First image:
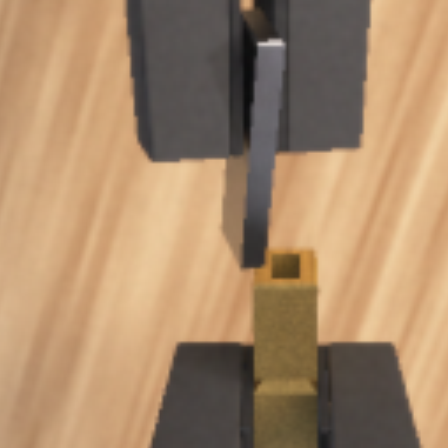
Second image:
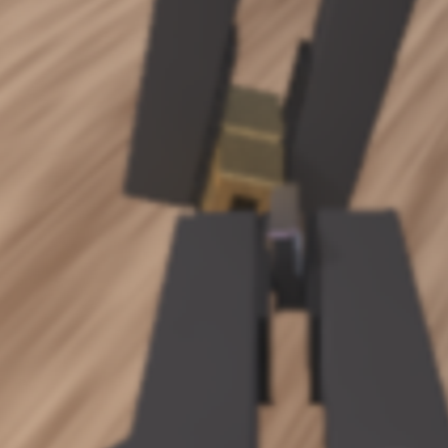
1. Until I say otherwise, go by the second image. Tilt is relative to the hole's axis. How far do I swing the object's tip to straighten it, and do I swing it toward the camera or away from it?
16.3°, toward the camera

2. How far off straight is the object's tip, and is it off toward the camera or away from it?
16.3°, away from the camera

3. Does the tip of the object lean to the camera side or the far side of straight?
It leans to the far side, by 16.3°.

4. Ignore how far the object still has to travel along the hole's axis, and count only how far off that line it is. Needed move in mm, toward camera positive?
-3 mm

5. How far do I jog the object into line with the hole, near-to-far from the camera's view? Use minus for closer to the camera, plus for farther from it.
+3 mm

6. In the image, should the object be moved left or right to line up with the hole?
Left

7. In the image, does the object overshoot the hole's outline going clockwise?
No.

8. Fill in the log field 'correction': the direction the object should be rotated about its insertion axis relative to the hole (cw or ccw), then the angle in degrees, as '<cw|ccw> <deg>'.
cw 18.5
